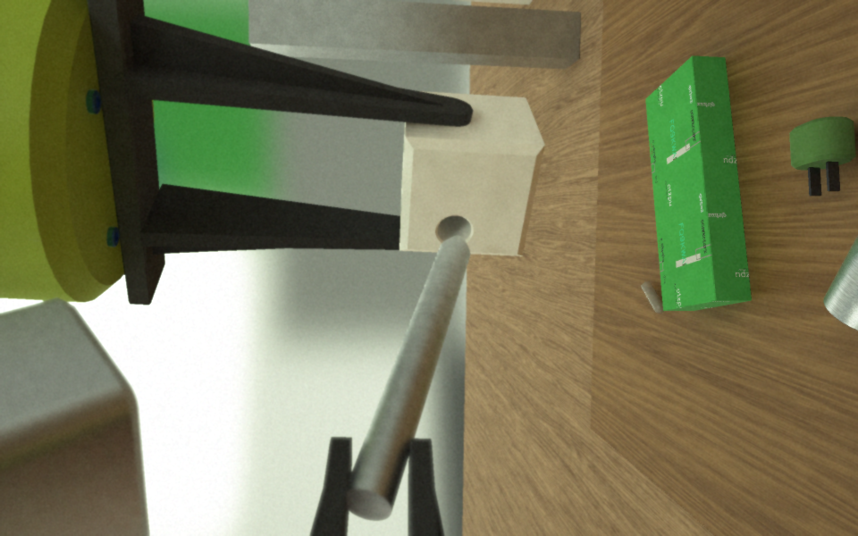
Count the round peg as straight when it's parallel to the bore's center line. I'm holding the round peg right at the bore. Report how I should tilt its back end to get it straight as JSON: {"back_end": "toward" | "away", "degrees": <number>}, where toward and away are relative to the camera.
{"back_end": "away", "degrees": 3}

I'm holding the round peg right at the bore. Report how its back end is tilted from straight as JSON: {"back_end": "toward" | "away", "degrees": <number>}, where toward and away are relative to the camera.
{"back_end": "toward", "degrees": 3}

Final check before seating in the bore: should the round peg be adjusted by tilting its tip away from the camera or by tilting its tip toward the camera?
It should be adjusted by tilting its tip 3° toward the camera.

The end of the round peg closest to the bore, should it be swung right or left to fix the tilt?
It should be swung left.

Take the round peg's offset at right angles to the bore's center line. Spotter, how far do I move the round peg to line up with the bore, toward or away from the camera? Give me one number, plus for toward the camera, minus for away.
-4 mm

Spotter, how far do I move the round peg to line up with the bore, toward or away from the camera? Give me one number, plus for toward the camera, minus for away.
-4 mm

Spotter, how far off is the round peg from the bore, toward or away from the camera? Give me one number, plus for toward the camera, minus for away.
+4 mm

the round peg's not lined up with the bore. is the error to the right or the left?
to the right
